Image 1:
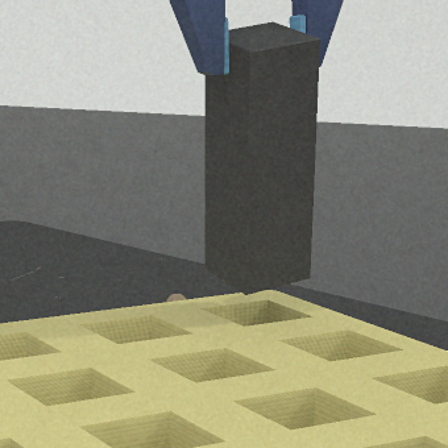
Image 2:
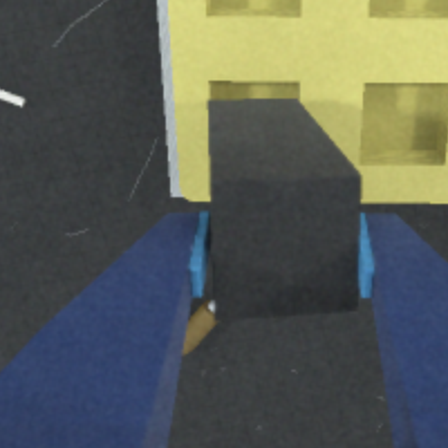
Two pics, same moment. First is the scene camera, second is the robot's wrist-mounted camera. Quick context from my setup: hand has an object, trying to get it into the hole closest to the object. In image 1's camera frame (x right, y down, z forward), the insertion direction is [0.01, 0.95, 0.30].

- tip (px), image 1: (256, 274)
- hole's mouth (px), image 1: (256, 312)
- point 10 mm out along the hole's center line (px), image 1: (257, 286)
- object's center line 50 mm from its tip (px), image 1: (259, 144)
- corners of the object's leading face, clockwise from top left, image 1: (206, 269), (267, 254), (308, 278), (245, 295)
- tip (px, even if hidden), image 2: (252, 141)
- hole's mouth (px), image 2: (254, 124)
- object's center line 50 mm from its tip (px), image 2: (267, 188)
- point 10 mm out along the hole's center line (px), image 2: (253, 135)
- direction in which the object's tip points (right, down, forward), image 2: [-0.13, -0.25, 0.96]
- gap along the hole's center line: 14.6 mm
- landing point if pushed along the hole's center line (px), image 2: (254, 125)
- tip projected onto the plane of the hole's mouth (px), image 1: (255, 312)

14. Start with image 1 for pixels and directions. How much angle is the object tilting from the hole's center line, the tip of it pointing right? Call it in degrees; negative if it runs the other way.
1

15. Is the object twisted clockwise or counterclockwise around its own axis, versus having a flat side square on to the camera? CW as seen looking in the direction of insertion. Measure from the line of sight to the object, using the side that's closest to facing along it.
counterclockwise

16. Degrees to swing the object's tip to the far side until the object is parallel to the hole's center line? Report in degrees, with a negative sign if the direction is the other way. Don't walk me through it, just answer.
-12

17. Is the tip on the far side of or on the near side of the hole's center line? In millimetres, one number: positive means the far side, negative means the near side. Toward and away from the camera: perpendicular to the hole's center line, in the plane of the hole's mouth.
0.4
